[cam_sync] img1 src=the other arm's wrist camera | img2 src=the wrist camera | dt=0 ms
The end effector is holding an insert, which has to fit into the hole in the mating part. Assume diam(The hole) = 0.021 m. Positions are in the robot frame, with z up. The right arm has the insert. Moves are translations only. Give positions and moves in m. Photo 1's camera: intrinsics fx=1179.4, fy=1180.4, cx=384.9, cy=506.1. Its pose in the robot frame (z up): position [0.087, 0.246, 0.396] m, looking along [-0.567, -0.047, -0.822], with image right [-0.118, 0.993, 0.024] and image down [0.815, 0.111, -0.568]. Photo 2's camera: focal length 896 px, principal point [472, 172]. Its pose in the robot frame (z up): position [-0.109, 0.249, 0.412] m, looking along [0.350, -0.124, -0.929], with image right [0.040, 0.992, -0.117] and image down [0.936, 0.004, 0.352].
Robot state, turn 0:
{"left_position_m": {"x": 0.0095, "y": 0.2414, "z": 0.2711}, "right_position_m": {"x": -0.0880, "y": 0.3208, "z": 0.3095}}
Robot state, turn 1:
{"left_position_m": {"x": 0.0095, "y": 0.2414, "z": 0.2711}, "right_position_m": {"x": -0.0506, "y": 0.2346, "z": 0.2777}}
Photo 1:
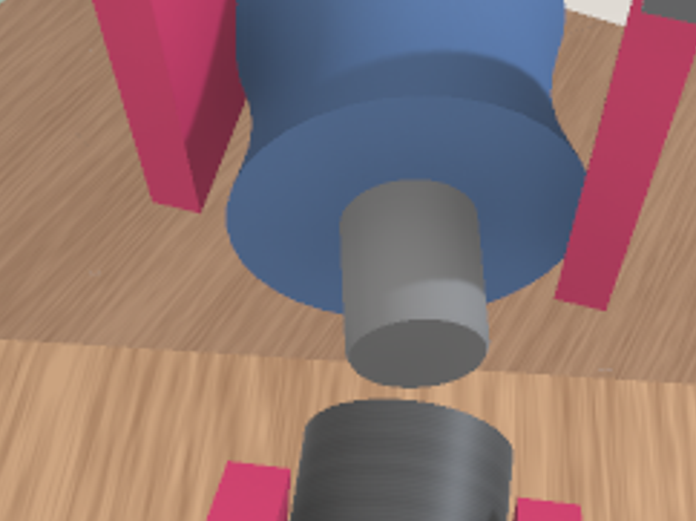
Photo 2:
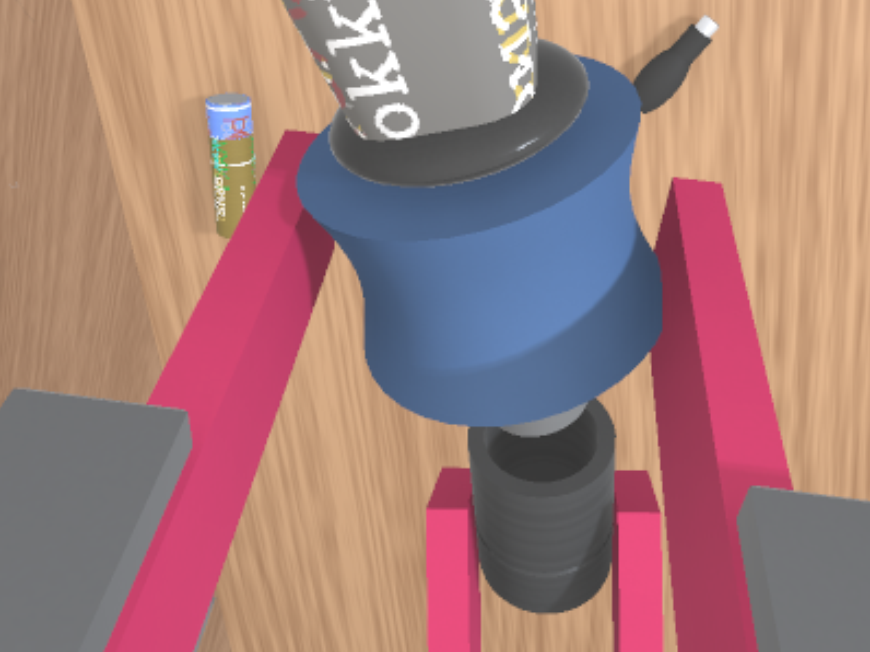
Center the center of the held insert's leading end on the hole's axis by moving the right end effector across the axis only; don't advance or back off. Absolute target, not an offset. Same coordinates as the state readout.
{"x": -0.0511, "y": 0.2348, "z": 0.2757}

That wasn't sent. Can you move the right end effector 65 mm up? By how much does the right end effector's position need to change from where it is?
{"x": 0.0000, "y": 0.0000, "z": 0.0650}

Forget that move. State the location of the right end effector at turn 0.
{"x": -0.0880, "y": 0.3208, "z": 0.3095}
